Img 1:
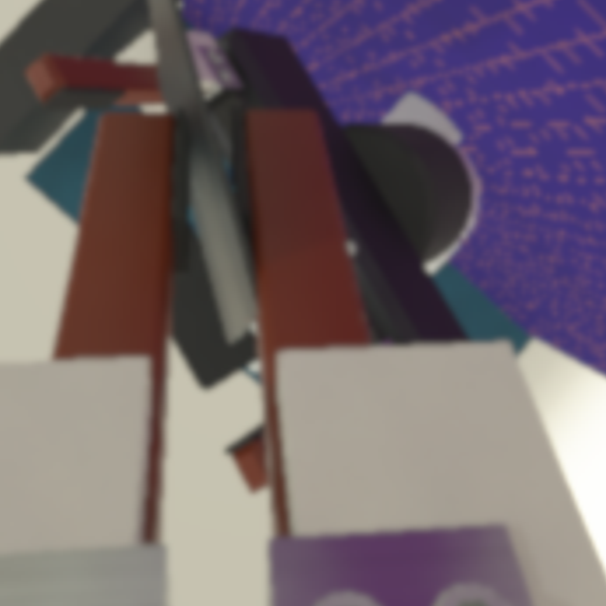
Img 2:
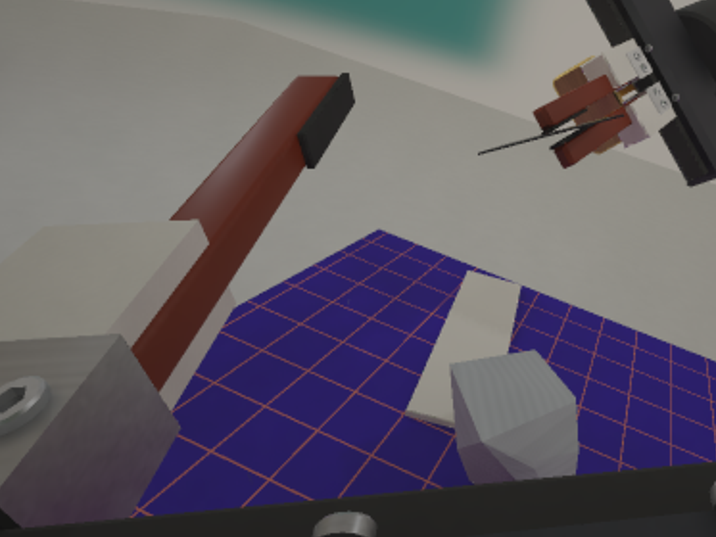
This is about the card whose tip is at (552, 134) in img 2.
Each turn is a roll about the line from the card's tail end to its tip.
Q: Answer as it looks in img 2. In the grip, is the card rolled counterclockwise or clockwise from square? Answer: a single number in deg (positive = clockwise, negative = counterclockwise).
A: 14
